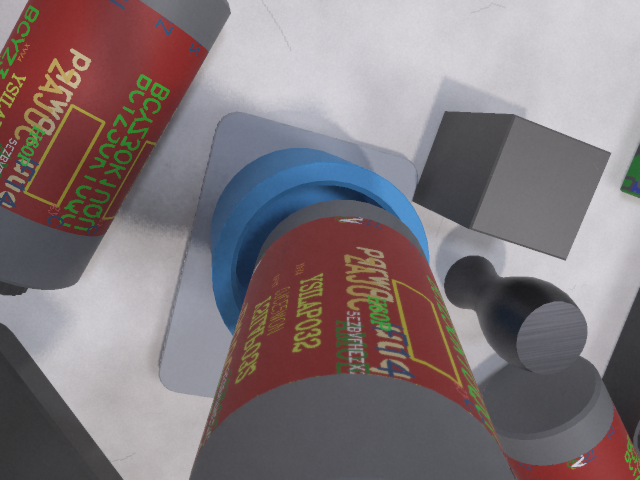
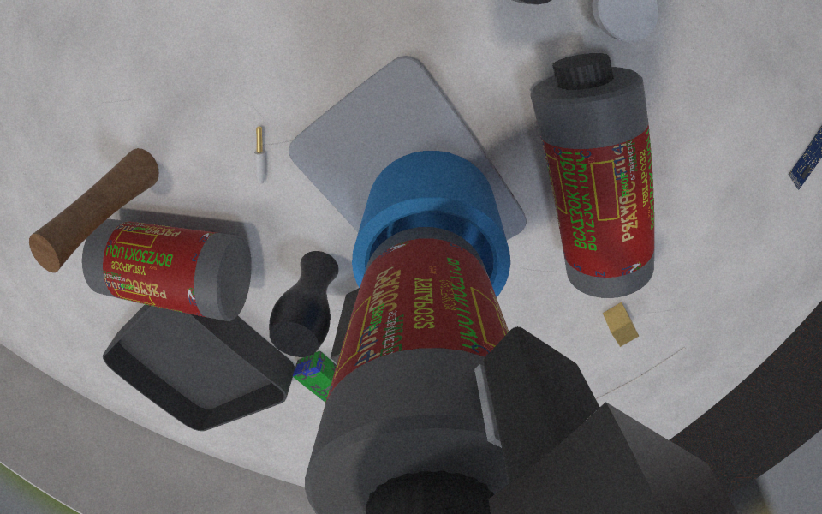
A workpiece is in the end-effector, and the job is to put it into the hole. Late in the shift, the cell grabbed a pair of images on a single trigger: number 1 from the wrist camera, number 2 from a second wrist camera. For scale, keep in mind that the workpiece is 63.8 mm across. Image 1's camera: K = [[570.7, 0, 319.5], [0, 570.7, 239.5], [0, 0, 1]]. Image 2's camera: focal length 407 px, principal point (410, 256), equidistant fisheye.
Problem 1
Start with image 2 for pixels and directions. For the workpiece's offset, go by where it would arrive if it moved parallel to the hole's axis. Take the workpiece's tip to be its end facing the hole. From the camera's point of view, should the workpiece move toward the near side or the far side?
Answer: Toward the near side.

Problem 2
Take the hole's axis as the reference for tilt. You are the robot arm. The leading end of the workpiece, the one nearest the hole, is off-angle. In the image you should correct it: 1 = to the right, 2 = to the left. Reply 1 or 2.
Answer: 1

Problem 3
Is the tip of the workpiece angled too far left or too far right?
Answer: Too far left

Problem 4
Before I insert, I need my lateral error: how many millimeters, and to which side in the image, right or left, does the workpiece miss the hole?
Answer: 3.0 mm, left

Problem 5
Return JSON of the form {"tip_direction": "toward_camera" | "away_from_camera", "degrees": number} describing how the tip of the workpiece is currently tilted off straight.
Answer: {"tip_direction": "away_from_camera", "degrees": 14}
